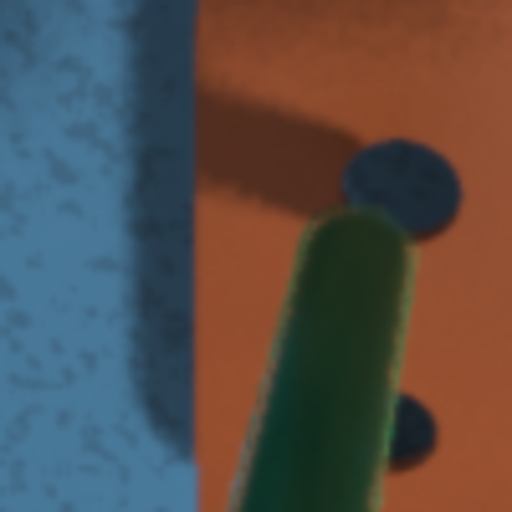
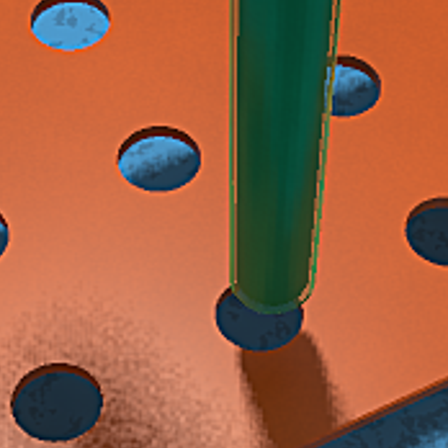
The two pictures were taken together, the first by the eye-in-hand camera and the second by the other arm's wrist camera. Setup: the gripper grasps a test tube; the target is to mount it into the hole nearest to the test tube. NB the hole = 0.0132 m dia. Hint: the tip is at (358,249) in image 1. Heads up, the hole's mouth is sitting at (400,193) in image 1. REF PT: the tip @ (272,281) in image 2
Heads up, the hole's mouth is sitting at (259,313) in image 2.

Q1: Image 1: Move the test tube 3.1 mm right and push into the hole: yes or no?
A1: Yes. It's already straight, so go ahead.
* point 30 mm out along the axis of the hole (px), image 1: (369,362)
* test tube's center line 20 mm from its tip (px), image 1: (333,367)
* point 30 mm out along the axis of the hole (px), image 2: (266,180)
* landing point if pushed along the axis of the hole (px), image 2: (268,329)
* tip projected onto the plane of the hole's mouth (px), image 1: (371,189)
